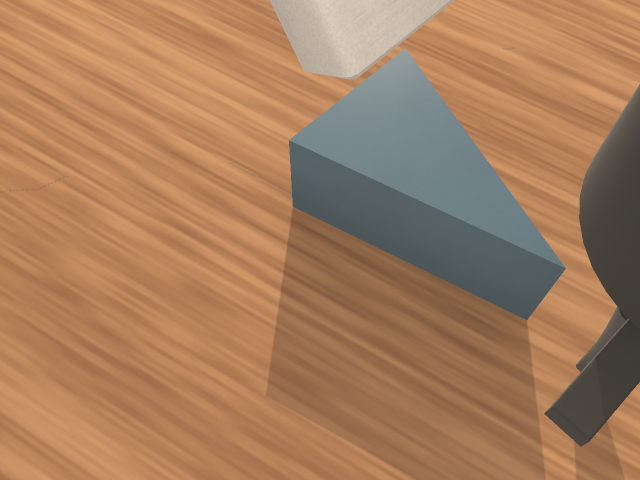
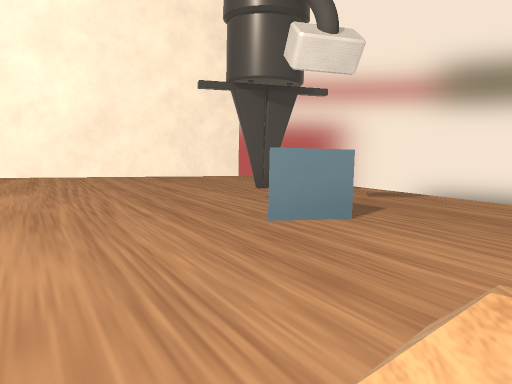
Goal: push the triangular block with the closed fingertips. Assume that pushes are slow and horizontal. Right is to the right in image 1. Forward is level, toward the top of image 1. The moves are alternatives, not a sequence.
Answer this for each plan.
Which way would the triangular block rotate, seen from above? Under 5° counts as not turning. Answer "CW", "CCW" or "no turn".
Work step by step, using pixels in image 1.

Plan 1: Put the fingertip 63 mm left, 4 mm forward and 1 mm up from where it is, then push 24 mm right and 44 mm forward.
Center of mass: (407, 181)
Path: (398, 349) to (459, 231)
Looking along the push, its line passes 23 mm right of the center of mass.
Pushing on the right turns it counterclockwise.
Answer: CCW

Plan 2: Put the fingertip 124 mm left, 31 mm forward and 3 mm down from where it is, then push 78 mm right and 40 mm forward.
Center of mass: (407, 181)
Path: (222, 276) to (435, 180)
Looking along the push, its line passes 3 mm left of the center of mass.
The fingertip meets that side 34° from head-on, so it slides along it, and the force ends up left of the center of mass.
That turns it clockwise.
Answer: CW

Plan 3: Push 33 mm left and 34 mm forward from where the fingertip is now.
Center of mass: (407, 181)
Path: (590, 360) to (481, 267)
Looking along the push, its line passes 1 mm left of the center of mass.
That leaves almost no lever to turn it.
Answer: no turn

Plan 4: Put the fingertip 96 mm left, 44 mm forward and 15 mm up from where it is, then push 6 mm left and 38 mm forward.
Center of mass: (407, 181)
Path: (301, 221) to (286, 128)
Looking along the push, its line passes 39 mm left of the center of mass.
Pushing on the left turns it clockwise.
Answer: CW

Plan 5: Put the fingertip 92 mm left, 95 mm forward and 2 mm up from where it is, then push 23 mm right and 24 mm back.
Center of mass: (407, 181)
Path: (313, 121) to (376, 174)
Looking along the push, its line passes 1 mm right of the center of mass.
That leaves almost no lever to turn it.
Answer: no turn

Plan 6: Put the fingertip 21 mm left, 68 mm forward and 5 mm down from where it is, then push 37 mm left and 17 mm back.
Center of mass: (407, 181)
Path: (501, 190) to (406, 229)
Looking along the push, its line passes 10 mm left of the center of mass.
Pushing on the left turns it clockwise.
Answer: CW
